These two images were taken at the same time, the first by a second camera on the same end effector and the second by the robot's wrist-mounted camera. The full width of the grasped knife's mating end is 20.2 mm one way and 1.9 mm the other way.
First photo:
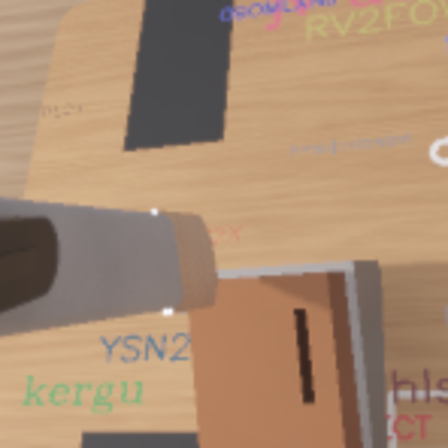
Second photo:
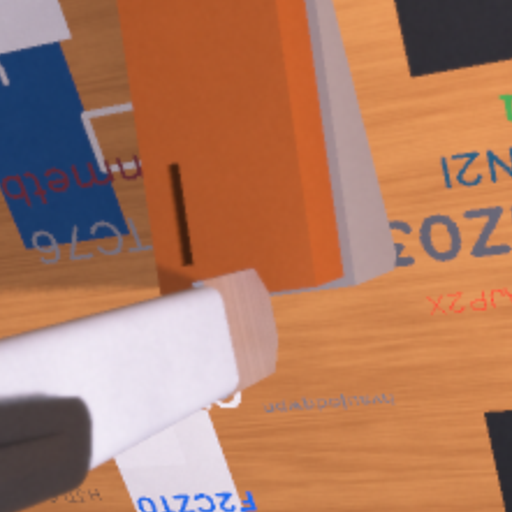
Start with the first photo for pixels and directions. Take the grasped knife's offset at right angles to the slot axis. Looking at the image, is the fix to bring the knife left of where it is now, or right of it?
The fix is to bring it right.
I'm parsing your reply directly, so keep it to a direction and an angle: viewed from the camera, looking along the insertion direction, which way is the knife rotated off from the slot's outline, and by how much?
counterclockwise 4°
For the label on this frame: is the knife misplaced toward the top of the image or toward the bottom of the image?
Top
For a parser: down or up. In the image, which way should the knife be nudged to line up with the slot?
down
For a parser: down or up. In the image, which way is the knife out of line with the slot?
up
